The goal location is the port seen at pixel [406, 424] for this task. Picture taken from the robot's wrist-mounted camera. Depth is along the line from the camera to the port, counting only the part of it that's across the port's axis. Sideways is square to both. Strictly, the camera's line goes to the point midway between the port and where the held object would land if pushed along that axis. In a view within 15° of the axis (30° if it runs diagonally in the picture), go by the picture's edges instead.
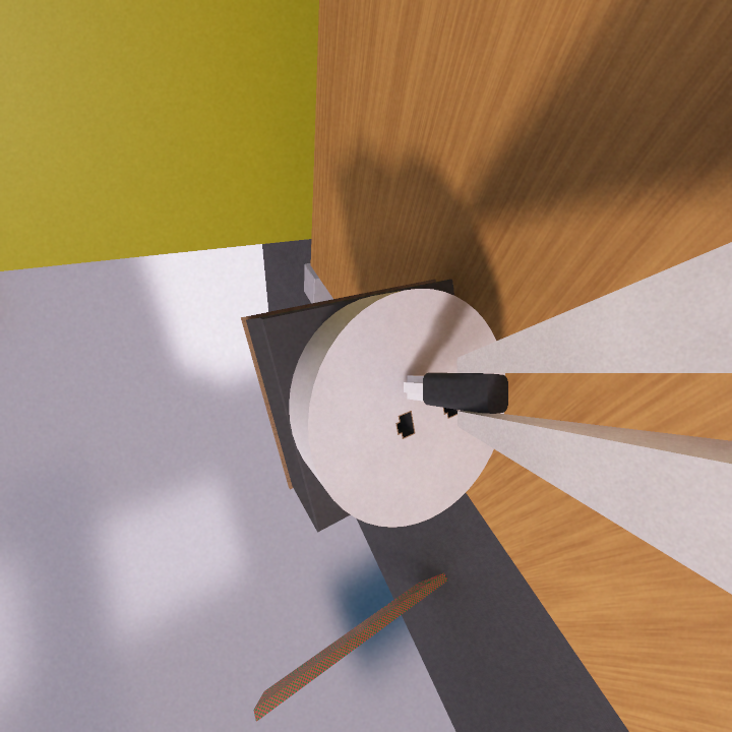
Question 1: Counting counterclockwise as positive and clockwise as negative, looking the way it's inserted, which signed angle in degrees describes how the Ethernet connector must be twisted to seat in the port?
17°
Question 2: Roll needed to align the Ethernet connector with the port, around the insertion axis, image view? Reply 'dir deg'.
ccw 17
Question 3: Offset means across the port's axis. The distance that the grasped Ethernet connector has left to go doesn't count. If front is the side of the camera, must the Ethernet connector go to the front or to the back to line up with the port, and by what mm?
To the back, 7.8 mm.
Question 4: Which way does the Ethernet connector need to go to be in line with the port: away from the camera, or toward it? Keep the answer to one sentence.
It needs to go away from the camera.
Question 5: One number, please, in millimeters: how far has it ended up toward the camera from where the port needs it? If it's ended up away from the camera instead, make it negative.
+7.8 mm
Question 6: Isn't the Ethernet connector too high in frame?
Yes
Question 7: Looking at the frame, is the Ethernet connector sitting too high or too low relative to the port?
Too high
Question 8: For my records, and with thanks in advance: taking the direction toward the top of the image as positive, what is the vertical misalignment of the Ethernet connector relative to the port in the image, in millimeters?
+19.0 mm
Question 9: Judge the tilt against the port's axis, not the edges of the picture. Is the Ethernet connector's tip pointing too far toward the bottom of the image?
Yes
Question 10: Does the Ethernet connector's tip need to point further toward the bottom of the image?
No
